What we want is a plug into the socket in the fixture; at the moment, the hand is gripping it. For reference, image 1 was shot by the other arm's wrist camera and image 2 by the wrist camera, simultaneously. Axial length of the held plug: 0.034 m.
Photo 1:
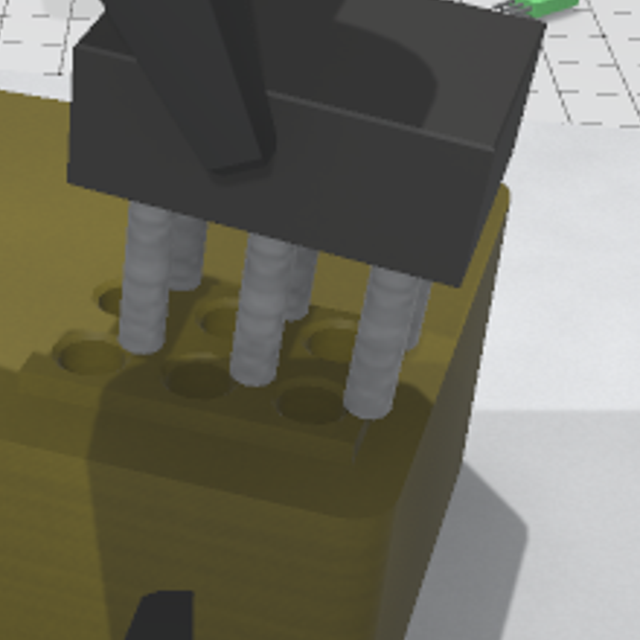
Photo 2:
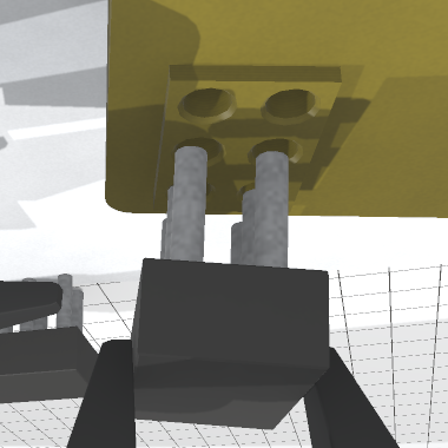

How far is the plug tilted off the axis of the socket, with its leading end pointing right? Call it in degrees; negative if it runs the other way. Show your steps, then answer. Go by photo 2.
Leading end at (220, 193)
30 mm back along its center line: (214, 371)
If it were straight, that would be at (227, 367)
The difference has a component of 13.6 px left
At about 6.78 px/mm, that's 13.6 / 6.78 = 2.0 mm
Its tail end leans asin(2.0 / 30) = 4° that way, so its leading end points right
=> 4
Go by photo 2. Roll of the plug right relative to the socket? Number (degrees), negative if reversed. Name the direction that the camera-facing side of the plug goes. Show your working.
Across its leading end, its midline runs from (172, 190) to (267, 196)
Matched to the socket, that would run from (172, 190) to (267, 196)
So it's rolled about 0°
=> 0
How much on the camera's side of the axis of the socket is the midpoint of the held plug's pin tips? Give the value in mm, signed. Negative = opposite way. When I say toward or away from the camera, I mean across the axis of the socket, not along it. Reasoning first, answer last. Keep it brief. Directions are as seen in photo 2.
Photo 2: leading end at (220, 193), socket at (236, 153)
Photo 1: leading end at (269, 338), socket at (217, 346)
Let g be the gap along the axis, d the offset away from photo 2's camera, and s the offset to the right in photo 2
s ≈ -2.9 mm
In photo 2 it looks 6.1 mm out along the axis: 0.83 g + 0.55 d + 0.01 s = 6.1
In photo 1 it looks 5.4 mm across the axis (right is positive): 0.99 d + 0.11 s = 5.4
Solving: g = 3.6 mm, d = 5.8 mm
=> -5.8
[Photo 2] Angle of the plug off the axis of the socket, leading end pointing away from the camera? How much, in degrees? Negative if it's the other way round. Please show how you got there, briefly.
Leading end at (220, 193)
30 mm back along its center line: (214, 371)
If it were straight, that would be at (227, 367)
The difference has a component of 4.7 px away from the camera
At about 2.35 px/mm, that's 4.7 / 2.35 = 2.0 mm
Its tail end leans asin(2.0 / 30) = 4° that way, so its leading end points towards the camera
=> -4
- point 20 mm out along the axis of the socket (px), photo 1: (227, 175)
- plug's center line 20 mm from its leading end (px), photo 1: (296, 169)
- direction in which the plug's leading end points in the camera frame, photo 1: [-0.08, 0.71, 0.70]
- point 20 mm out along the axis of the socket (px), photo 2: (242, 267)
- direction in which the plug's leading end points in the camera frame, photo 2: [0.09, -0.94, 0.33]
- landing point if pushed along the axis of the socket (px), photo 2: (219, 174)
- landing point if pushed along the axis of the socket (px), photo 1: (267, 367)
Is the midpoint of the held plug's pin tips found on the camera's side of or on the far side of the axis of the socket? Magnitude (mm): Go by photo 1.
3.4 mm to the camera's side
